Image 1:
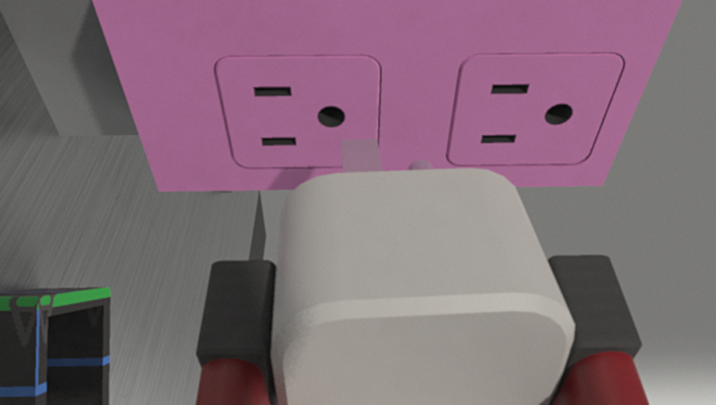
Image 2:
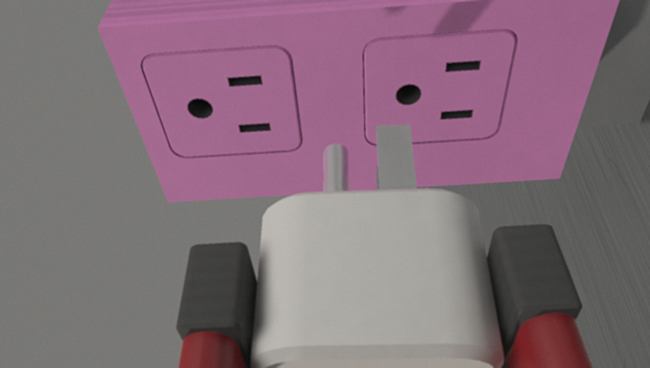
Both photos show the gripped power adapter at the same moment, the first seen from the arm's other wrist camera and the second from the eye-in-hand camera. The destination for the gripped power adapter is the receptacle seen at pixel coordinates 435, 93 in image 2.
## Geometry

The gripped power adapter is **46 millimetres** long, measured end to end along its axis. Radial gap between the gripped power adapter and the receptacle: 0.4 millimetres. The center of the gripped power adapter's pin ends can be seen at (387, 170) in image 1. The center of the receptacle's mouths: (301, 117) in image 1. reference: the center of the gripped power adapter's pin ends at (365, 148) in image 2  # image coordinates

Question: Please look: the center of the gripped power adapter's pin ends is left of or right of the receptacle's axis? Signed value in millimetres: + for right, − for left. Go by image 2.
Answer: -16
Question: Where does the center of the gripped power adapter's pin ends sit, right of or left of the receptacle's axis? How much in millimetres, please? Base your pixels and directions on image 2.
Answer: 16 mm left
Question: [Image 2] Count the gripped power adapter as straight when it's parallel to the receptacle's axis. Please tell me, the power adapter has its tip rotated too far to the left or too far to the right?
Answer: Too far to the right.
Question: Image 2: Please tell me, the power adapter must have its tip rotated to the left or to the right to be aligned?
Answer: To the left.
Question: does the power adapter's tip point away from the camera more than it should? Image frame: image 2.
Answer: no
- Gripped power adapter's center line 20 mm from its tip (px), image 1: (399, 244)
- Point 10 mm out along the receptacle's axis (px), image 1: (299, 151)
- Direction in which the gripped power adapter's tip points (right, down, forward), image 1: [-0.06, -0.63, 0.78]
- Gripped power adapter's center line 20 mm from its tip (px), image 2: (369, 236)
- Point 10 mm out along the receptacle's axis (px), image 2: (443, 122)
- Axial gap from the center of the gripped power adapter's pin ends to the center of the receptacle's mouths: 16 mm
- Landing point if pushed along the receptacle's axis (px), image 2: (360, 99)
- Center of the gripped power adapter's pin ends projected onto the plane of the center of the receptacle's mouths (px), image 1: (383, 114)
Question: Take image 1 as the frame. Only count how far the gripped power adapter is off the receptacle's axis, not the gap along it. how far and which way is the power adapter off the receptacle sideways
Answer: 16 mm right
